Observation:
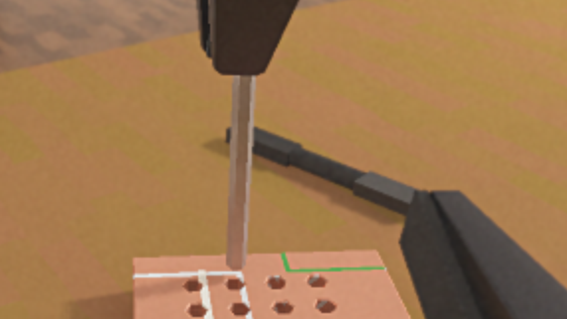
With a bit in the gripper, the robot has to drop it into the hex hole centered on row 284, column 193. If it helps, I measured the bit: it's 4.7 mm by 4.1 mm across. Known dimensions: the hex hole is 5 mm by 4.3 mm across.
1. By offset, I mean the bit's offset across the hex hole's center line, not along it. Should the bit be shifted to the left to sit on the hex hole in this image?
Yes

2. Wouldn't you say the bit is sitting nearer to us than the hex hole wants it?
No

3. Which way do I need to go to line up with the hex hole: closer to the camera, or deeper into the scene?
Closer to the camera.
